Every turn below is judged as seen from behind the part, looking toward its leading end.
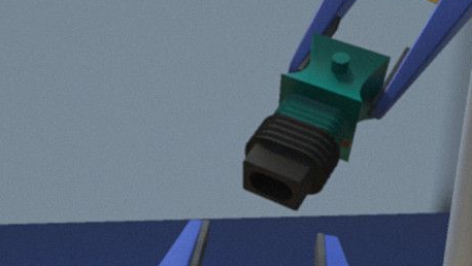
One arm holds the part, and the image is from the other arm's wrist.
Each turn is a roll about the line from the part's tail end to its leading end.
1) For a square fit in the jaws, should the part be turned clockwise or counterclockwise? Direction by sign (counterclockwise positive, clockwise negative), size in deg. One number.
8

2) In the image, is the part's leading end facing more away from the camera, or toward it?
toward

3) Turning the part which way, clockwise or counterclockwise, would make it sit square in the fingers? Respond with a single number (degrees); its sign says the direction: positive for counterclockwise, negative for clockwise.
8
